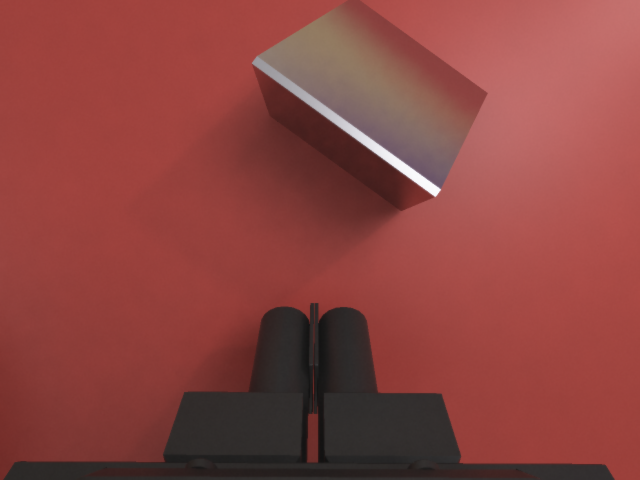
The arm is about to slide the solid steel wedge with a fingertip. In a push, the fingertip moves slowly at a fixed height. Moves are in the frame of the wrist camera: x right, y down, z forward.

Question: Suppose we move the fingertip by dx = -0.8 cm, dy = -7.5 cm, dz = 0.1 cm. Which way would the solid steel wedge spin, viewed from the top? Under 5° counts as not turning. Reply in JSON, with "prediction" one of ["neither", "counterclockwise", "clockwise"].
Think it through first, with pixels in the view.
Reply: The push goes from [314, 326] to [285, 59].
In the view, it goes mostly up.
The center of mass is at [370, 108].
The push's line passes left of the center of mass.
Pushing up, left of the center of mass, turns it clockwise.
Answer: {"prediction": "clockwise"}

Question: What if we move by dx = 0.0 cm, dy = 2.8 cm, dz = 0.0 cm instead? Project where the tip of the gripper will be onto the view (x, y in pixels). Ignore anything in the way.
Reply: [314, 427]

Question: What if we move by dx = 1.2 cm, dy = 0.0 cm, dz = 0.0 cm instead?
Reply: [356, 326]

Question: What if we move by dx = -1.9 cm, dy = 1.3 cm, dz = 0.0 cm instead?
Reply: [246, 372]
